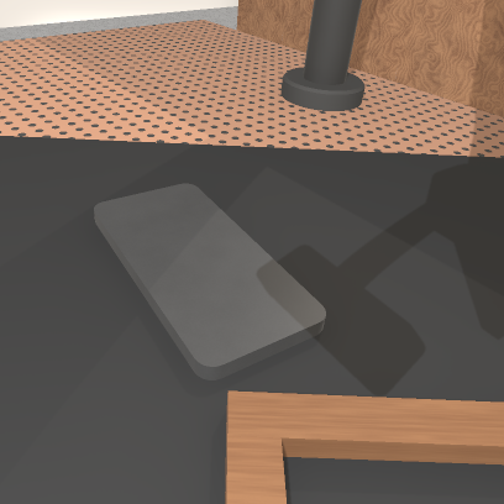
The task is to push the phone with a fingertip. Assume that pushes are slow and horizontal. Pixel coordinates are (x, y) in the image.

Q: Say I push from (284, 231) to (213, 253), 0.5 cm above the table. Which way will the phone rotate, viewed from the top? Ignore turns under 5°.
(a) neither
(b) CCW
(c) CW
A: a
